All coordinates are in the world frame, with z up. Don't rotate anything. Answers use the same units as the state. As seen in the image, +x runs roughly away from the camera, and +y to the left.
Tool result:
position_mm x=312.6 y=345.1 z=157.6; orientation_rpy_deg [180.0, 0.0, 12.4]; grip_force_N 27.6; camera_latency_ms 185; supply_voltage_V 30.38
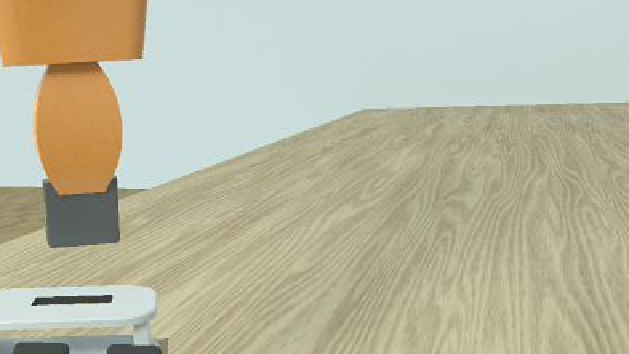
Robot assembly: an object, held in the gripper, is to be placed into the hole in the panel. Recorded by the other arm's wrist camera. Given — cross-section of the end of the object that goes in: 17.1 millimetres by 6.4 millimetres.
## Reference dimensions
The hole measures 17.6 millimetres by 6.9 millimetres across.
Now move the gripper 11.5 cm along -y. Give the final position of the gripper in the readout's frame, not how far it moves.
x=312.6 y=230.1 z=157.6
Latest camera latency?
185 ms
